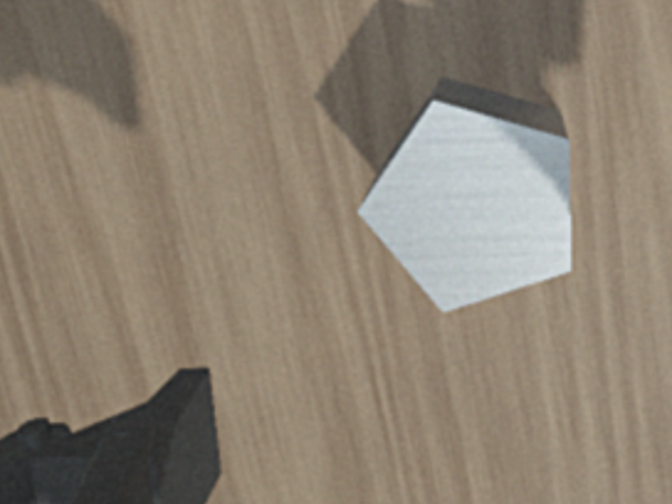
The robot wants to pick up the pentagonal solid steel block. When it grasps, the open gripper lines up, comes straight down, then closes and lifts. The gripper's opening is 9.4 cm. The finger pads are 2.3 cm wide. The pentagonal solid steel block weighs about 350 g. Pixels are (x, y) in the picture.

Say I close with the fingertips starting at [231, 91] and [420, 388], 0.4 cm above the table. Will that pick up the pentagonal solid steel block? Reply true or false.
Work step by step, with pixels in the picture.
Way in: clear.
Between the pads: nothing. They close 0.8 cm to the side of it.
Answer: false
